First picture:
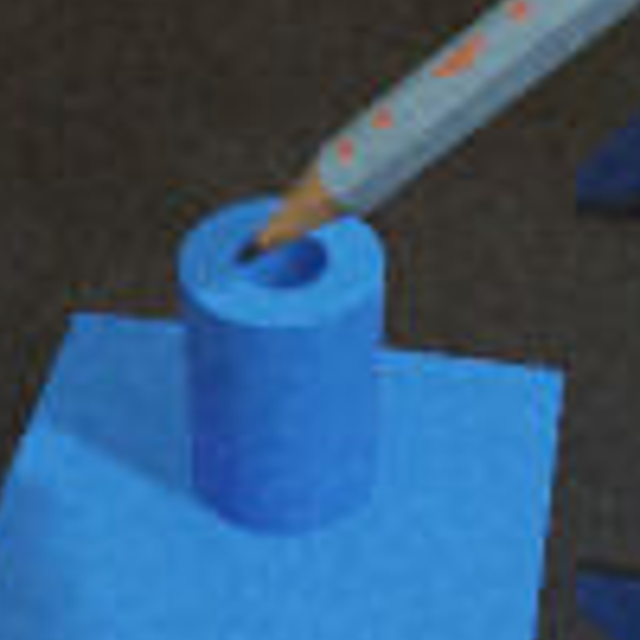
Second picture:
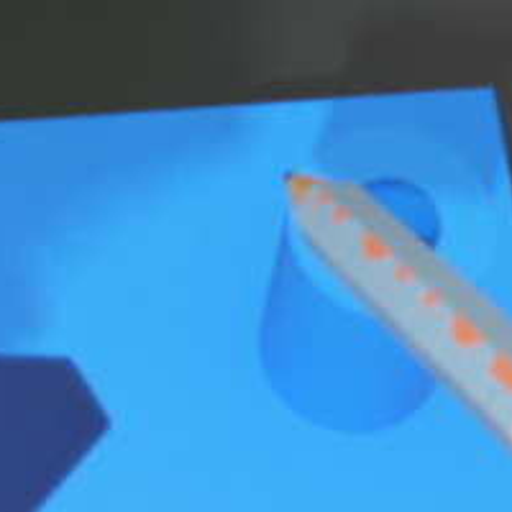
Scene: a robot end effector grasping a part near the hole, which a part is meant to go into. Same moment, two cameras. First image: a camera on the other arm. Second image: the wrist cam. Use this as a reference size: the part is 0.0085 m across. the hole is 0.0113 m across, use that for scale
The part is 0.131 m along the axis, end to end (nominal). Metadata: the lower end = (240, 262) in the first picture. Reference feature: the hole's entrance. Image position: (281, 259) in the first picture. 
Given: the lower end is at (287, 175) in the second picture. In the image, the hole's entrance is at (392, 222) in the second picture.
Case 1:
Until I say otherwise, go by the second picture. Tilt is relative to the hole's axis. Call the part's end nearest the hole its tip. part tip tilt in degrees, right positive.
-22
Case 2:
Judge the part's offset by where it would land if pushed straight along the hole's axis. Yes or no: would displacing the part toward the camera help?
No
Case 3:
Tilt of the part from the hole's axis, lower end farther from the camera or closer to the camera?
farther
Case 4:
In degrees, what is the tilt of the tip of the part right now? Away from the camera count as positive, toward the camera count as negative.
+39°
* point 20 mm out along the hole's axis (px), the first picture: (279, 120)
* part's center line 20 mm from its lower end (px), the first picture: (371, 157)
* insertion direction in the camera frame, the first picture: [-0.01, 0.73, 0.69]
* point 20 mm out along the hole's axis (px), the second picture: (422, 136)
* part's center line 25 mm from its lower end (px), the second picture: (360, 244)
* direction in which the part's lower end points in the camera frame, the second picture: [-0.35, -0.47, 0.81]
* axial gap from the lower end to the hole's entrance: 9.8 mm
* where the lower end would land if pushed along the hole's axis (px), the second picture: (278, 216)
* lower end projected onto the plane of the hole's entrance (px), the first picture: (242, 329)
